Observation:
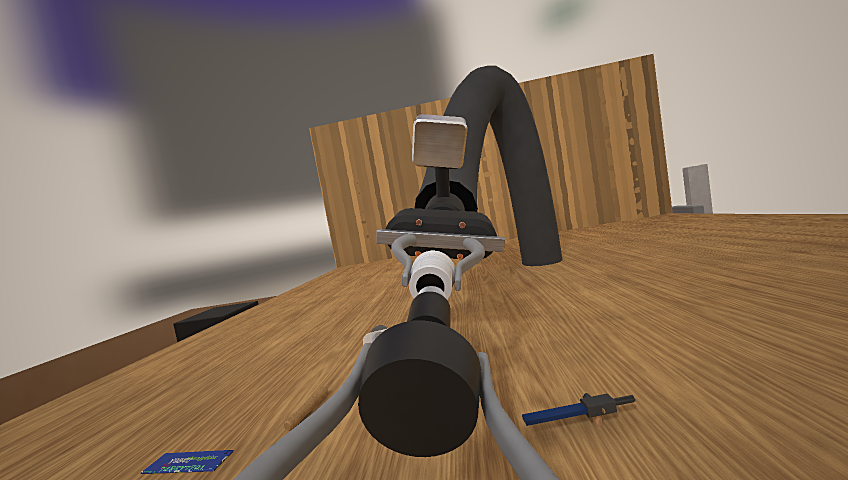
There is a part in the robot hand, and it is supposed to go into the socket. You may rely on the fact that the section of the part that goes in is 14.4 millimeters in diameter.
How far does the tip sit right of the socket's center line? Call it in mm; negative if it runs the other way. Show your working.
Tip at (431, 299), socket at (430, 287)
Gap along the axis ≈ 11.2 mm
Pushed straight in, it lands at (433, 289)
Its miss has a component of 3.5 px right
Scale that way ≈ 1.93 px/mm
Offset = 3.5 / 1.93 = 1.8 mm
Answer: 1.8
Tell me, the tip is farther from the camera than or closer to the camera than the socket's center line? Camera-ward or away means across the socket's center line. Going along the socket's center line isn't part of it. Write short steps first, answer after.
Tip at (431, 299), socket at (430, 287)
Gap along the axis ≈ 11.2 mm
Pushed straight in, it lands at (433, 289)
Its miss has a component of 1.6 px farther from the camera
Scale that way ≈ 1.76 px/mm
Offset = 1.6 / 1.76 = 0.9 mm
Answer: Farther
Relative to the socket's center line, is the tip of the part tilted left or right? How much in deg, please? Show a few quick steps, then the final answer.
Tip at (431, 299)
50 mm back along its center line: (422, 367)
If it were straight, that would be at (420, 366)
The difference has a component of 2.8 px right
At about 3.0 px/mm, that's 2.8 / 3.0 = 0.9 mm
Its rear end leans asin(0.9 / 50) = 1° that way, so its tip points left
Answer: 1° left
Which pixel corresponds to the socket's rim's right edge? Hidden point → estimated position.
(444, 289)
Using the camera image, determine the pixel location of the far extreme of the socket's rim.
(427, 299)
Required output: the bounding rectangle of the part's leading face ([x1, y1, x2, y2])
[417, 286, 445, 311]
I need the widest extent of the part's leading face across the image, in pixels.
28
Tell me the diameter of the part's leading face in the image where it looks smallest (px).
25
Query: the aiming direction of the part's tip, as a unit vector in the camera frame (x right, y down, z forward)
[0.08, -0.27, 0.96]
